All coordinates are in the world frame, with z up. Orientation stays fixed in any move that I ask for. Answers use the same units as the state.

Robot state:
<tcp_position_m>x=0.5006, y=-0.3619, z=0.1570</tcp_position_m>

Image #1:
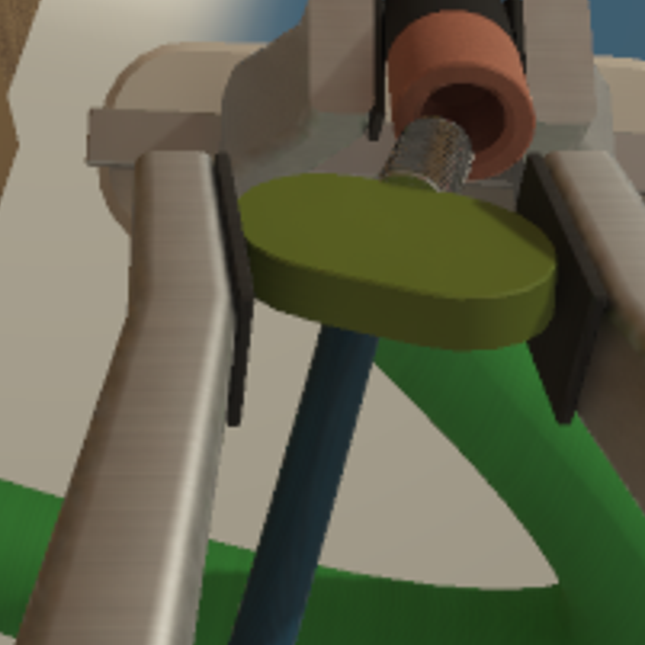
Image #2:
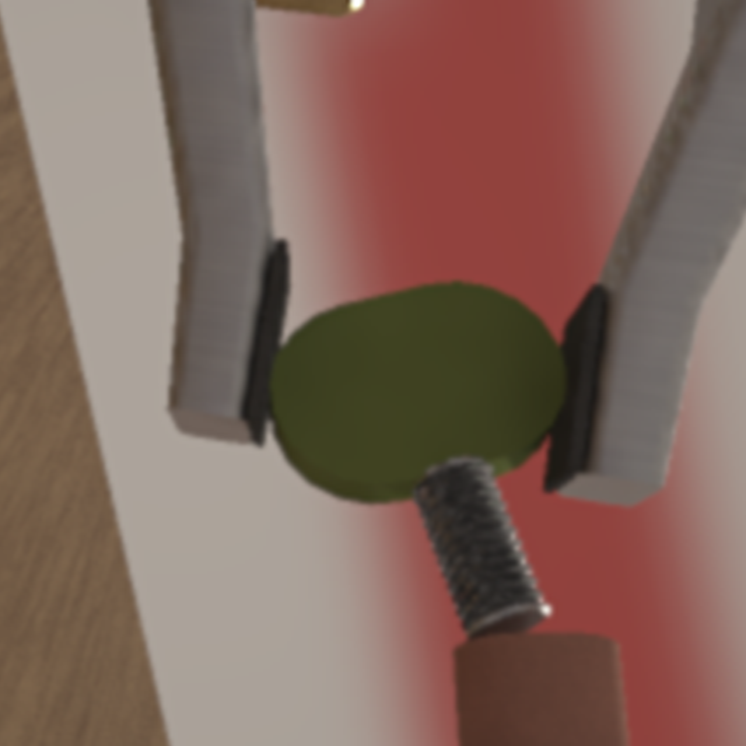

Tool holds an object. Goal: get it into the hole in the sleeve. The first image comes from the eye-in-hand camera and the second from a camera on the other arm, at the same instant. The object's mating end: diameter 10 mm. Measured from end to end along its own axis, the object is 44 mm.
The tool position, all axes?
x=0.5006, y=-0.3619, z=0.1570
